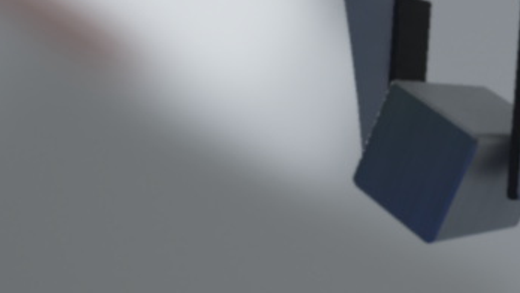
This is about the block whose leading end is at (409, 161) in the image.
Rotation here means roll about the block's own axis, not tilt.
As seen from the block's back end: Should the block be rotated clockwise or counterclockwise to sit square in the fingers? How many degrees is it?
clockwise, 24 deg

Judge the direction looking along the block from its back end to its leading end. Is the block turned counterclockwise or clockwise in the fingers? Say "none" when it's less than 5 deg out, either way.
counterclockwise

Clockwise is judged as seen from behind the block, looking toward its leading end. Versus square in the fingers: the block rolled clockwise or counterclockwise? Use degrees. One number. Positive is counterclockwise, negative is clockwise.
24

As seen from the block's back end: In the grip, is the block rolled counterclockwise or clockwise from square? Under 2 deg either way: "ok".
counterclockwise
